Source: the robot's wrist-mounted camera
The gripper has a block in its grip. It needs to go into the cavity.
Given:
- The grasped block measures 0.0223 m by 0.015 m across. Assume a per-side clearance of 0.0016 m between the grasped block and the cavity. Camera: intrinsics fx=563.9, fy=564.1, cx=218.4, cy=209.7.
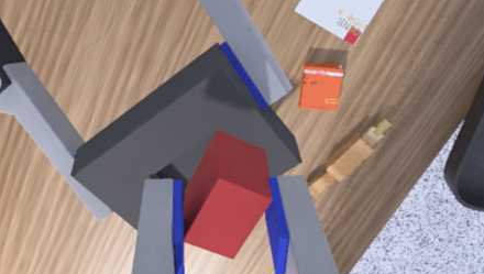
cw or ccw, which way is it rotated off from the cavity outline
ccw
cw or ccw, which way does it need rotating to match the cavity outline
cw
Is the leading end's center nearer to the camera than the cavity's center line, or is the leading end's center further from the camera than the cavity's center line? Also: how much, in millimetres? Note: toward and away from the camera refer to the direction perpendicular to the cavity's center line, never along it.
nearer, 13 mm
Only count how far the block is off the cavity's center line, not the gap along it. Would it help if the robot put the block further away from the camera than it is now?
Yes
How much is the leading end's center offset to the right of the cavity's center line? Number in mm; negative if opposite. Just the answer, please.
7
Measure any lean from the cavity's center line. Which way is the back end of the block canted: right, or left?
It's canted left.
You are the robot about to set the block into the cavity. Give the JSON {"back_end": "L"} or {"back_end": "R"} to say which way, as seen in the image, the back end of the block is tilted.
{"back_end": "L"}
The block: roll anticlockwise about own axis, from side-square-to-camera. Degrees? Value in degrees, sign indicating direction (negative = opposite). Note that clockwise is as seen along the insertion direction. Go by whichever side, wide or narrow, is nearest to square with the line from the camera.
-28.2
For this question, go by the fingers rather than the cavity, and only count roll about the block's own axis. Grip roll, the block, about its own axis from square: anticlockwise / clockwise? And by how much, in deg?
clockwise, 25.6°
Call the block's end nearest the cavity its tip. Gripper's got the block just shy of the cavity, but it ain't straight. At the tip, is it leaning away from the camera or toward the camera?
Away
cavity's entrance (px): x=202, y=173
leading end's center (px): x=224, y=170
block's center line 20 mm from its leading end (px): x=226, y=211
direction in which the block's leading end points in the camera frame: [-0.02, -0.60, 0.80]
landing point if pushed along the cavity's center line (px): x=220, y=138
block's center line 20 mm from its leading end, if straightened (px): x=228, y=215
